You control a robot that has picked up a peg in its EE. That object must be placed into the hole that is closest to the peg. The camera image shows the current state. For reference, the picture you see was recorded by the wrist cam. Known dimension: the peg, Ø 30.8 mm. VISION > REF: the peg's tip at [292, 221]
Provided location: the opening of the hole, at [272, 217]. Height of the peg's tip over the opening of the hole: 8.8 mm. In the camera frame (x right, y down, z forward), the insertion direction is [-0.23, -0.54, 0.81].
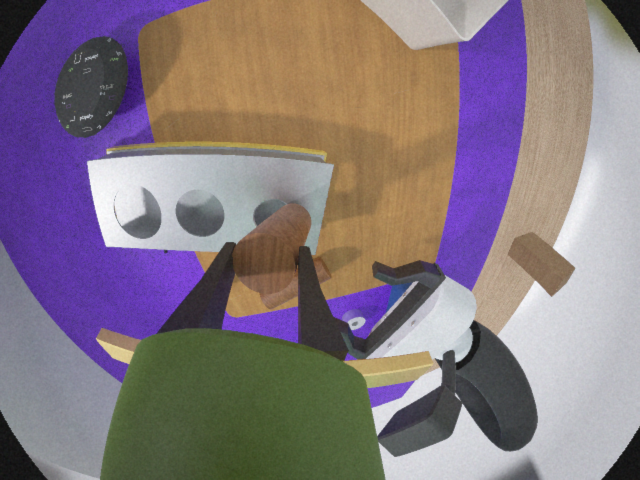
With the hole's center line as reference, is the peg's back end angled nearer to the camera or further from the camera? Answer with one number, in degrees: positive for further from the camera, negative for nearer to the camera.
-17
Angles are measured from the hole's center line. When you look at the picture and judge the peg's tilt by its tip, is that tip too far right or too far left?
The tip is too far right.
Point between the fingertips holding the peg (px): [267, 254]
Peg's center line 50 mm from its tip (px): [280, 239]
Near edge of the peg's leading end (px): [291, 203]
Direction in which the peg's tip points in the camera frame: [0.03, -0.30, 0.95]
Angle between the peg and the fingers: 18°
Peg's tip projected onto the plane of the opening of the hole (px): [291, 217]
